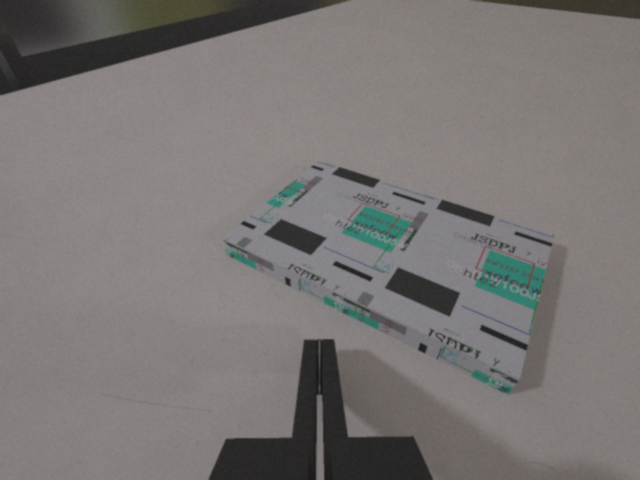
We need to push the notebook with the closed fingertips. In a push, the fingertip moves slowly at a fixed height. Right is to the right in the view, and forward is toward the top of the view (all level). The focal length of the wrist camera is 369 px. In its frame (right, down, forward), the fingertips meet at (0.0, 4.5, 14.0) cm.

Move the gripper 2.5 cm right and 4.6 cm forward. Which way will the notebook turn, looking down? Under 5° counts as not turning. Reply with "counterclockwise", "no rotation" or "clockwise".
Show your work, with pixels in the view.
The push goes from (319, 357) to (373, 269).
In the view, it goes mostly up.
The center of mass is at (387, 245).
The push's line passes through the center of mass.
Pushing up, through the center of mass, slides it with almost no turn.
Answer: no rotation
